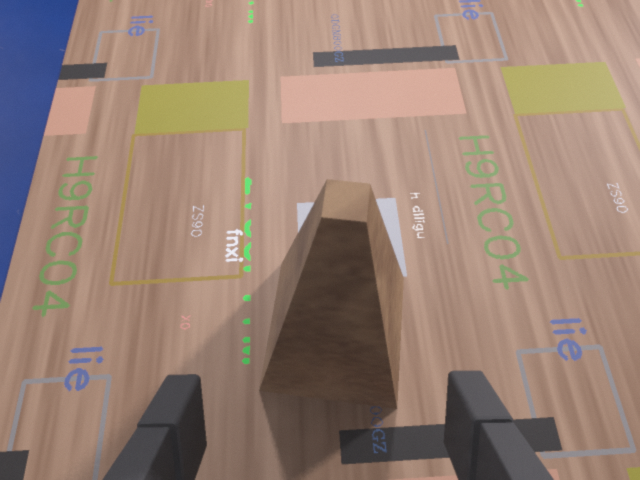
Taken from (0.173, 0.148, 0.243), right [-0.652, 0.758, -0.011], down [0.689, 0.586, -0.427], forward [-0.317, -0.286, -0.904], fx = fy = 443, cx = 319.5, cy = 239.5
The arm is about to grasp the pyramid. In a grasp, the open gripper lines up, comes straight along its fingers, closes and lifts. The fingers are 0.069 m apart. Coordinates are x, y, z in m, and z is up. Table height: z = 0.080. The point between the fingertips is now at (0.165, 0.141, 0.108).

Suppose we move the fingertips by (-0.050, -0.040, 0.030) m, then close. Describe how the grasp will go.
It's held firmly, and lifts cleanly.

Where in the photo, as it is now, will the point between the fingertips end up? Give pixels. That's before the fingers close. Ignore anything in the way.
(330, 162)

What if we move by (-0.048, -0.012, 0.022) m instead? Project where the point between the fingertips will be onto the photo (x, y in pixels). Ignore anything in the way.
(402, 236)

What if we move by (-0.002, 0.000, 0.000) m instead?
(328, 405)

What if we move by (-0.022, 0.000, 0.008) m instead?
(374, 345)

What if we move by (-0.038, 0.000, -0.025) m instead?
(393, 330)

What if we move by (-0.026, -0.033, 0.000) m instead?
(298, 275)
